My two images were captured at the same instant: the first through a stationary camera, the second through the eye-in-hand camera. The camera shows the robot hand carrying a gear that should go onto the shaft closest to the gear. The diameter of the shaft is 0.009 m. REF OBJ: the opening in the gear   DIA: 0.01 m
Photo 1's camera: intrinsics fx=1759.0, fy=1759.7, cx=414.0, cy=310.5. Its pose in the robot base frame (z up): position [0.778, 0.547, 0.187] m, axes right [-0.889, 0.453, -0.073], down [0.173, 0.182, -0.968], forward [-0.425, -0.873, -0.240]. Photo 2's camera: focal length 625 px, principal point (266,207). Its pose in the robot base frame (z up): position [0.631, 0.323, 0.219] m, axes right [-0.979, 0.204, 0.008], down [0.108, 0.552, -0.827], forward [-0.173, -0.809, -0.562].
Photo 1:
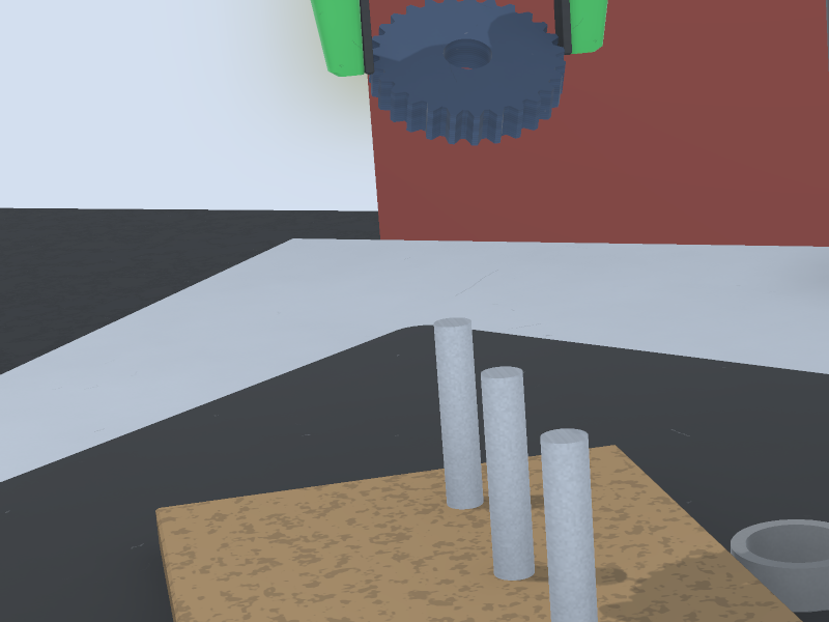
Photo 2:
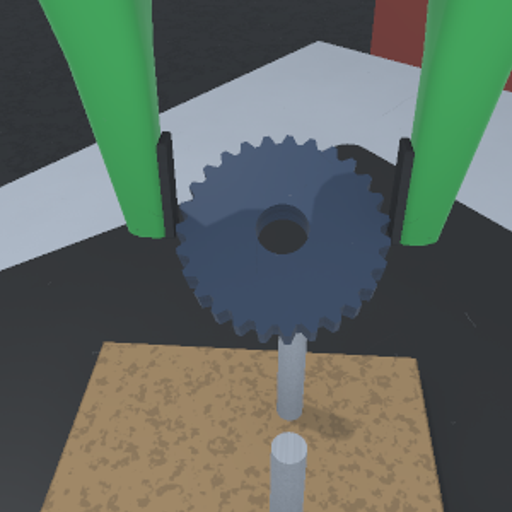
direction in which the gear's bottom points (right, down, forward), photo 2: [0.03, 0.40, 0.92]
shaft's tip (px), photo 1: (501,372)
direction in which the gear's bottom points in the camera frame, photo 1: [-0.04, 0.70, 0.71]
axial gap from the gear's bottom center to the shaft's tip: 61.6 mm
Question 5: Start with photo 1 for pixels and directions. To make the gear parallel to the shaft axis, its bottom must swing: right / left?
right
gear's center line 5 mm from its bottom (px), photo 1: (467,63)
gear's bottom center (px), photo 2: (282,242)
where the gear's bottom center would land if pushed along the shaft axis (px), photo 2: (277,438)
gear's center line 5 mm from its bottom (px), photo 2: (282,233)
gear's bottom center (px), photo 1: (465,82)
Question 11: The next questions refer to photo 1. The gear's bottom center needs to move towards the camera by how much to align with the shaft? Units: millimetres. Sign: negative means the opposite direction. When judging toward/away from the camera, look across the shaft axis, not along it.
1.6
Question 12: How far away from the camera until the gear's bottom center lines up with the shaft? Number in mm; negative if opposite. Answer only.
-1.6
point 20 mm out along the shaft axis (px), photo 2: (291,394)
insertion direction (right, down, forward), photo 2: [-0.01, 0.83, 0.56]
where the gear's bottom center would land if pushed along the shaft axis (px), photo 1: (484,371)
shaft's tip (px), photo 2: (289,447)
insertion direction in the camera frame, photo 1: [0.07, 0.97, 0.24]
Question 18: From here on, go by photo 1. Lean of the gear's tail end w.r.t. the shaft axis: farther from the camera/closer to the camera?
closer
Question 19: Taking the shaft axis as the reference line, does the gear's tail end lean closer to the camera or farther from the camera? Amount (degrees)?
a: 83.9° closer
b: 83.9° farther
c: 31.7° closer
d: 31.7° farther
c
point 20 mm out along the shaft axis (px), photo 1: (495,280)
